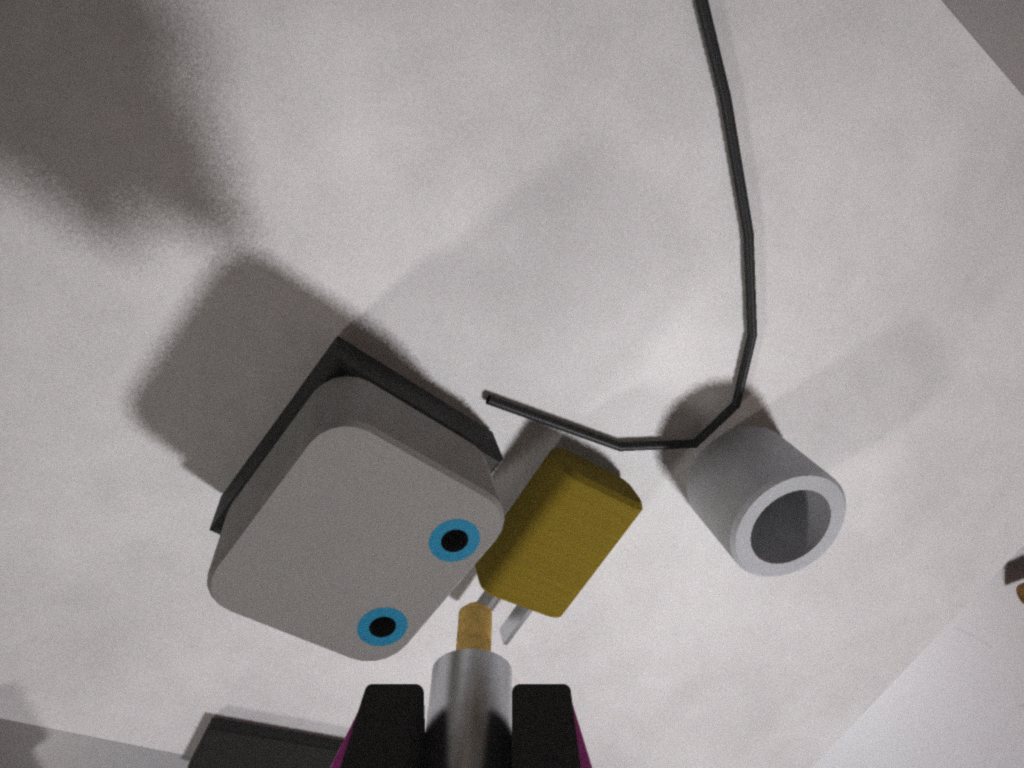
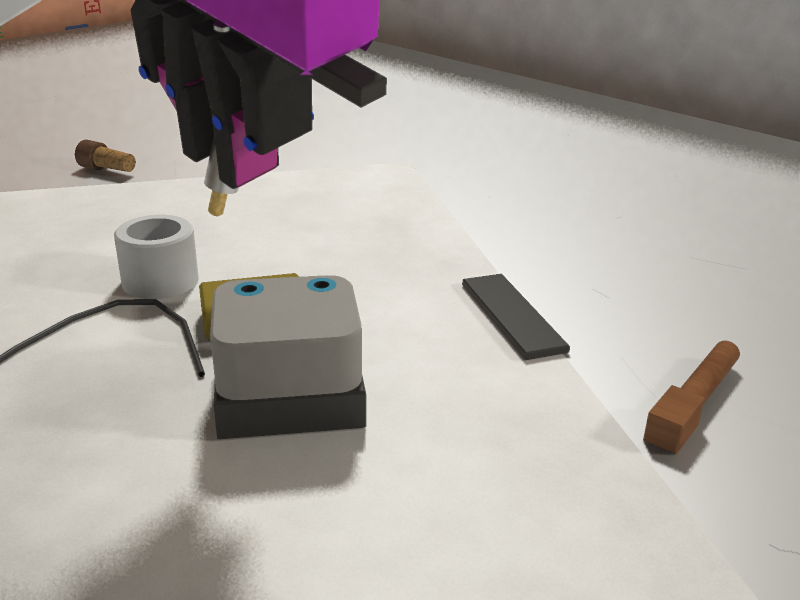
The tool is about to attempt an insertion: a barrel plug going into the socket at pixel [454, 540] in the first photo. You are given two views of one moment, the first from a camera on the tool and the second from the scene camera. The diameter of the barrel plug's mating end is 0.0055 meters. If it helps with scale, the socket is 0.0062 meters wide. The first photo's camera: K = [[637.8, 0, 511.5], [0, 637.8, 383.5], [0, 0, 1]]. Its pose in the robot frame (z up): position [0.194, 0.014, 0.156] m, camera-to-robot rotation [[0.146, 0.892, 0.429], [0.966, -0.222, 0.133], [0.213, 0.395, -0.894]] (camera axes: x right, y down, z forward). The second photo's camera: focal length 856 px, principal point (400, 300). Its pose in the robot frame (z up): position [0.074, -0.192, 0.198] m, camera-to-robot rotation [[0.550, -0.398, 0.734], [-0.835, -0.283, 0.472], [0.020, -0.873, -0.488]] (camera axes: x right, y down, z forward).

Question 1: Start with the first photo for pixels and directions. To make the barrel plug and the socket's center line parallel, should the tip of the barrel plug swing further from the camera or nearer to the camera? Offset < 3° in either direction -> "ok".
further
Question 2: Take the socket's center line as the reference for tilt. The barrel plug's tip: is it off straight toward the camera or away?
Toward, by 9°.
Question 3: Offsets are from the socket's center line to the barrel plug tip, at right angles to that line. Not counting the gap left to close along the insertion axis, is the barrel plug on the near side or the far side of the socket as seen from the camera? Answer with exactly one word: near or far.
near
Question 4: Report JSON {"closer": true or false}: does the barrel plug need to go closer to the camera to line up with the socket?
{"closer": false}
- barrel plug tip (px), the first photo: (475, 609)
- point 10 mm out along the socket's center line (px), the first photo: (460, 570)
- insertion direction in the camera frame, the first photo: [-0.21, -0.39, 0.89]
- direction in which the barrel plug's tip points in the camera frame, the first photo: [0.00, -0.57, 0.82]
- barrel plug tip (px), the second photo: (215, 213)
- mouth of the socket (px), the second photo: (249, 288)
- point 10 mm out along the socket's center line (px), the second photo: (247, 265)
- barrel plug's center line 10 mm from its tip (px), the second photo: (220, 188)
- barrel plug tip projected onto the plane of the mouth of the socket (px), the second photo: (223, 301)
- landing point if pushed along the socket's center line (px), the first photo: (448, 492)
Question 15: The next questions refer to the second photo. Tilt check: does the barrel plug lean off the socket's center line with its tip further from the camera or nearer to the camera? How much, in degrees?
3° further
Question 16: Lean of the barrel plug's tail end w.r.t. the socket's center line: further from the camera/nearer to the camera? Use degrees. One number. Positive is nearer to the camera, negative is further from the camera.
3
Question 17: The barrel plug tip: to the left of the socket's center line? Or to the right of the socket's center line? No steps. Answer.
left
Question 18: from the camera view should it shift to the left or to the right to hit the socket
to the right
